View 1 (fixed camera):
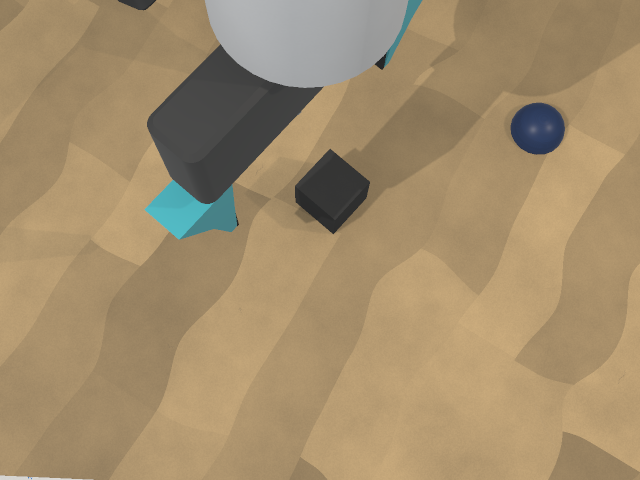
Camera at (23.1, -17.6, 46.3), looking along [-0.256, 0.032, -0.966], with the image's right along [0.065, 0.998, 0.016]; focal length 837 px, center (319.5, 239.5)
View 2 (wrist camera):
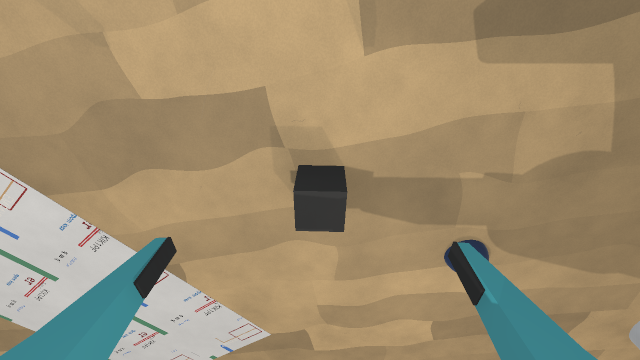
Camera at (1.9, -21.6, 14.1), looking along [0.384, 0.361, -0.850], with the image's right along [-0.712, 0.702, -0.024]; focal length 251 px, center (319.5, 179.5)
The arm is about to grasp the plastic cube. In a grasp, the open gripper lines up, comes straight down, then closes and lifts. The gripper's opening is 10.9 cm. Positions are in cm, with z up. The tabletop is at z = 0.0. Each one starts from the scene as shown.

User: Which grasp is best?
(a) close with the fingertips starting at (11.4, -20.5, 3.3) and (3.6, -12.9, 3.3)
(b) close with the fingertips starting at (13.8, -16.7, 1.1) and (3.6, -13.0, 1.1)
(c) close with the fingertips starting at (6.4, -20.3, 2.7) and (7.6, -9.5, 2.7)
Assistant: (b)
